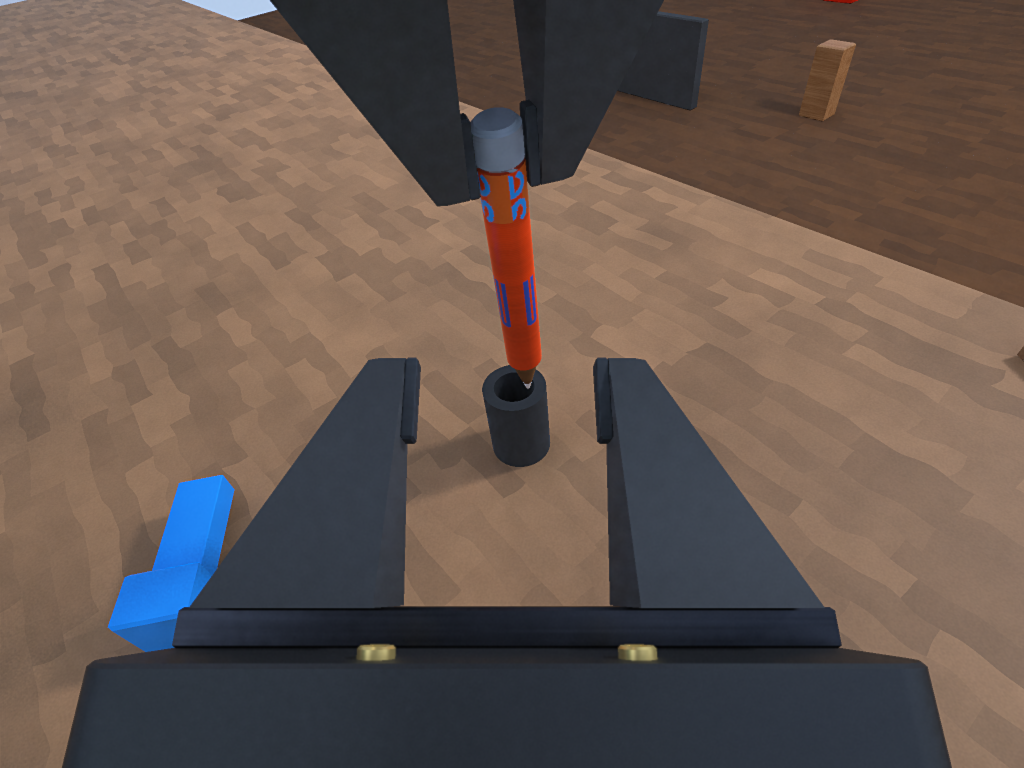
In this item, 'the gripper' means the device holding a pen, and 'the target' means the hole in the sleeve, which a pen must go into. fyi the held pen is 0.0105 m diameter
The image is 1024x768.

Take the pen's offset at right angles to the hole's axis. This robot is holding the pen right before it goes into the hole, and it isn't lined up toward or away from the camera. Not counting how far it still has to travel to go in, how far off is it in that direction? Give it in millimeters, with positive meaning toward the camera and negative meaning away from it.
+15 mm

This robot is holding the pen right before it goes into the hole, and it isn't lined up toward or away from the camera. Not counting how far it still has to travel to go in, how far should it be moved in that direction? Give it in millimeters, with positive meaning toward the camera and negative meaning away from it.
-15 mm

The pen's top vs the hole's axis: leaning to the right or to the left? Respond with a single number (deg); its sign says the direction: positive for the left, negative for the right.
1

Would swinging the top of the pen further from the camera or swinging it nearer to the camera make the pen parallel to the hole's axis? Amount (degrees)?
Further, 8°

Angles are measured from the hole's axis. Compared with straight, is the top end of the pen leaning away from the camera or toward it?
Toward
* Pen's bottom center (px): x=528, y=387
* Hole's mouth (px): x=514, y=386
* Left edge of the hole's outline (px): x=493, y=389
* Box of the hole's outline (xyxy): [493, 372, 534, 401]
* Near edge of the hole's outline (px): x=515, y=401
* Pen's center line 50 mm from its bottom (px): x=513, y=271
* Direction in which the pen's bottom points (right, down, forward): [0.10, 0.58, 0.81]
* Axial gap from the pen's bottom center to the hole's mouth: 15 mm
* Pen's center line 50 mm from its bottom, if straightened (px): x=514, y=253
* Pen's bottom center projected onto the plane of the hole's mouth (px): x=531, y=416
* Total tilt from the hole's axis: 8°
